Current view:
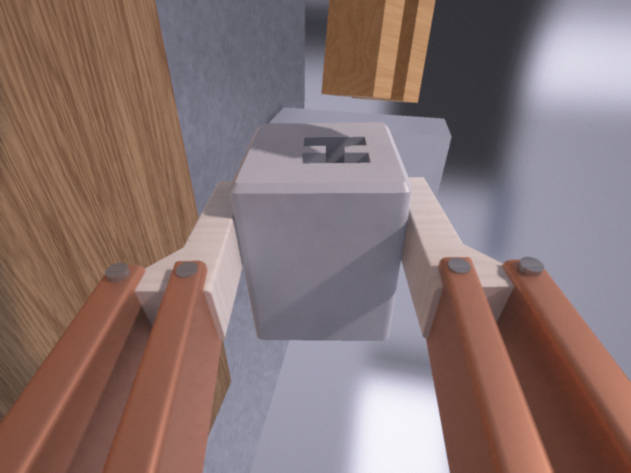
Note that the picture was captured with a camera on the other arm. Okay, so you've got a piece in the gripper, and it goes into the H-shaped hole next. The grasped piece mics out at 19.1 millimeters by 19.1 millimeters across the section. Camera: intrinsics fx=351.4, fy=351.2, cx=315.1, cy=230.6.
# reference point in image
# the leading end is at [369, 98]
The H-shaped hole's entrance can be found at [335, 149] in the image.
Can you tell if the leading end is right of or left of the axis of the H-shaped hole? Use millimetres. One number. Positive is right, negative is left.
9
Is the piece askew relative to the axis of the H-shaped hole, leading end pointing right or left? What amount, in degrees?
left, 5°
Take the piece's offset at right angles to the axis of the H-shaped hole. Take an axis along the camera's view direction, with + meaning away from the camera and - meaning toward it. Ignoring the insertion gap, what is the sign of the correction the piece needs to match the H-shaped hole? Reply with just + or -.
-
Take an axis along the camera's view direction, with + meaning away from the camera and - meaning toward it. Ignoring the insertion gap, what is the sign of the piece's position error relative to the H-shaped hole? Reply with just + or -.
+
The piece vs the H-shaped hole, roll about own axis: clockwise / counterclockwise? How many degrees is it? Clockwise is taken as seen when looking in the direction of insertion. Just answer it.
clockwise, 48°
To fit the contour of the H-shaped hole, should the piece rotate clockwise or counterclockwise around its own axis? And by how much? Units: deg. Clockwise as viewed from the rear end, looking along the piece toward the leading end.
counterclockwise, 48°
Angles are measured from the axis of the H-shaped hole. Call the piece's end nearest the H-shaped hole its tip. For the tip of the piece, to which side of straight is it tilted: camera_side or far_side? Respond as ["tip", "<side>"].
["tip", "camera_side"]
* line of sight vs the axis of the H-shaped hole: 67°
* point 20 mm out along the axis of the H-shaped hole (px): [336, 77]
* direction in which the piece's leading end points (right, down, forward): [-0.09, 0.94, 0.33]
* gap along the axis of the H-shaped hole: 14 mm
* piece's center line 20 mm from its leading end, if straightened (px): [374, 14]
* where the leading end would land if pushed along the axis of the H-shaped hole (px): [366, 145]
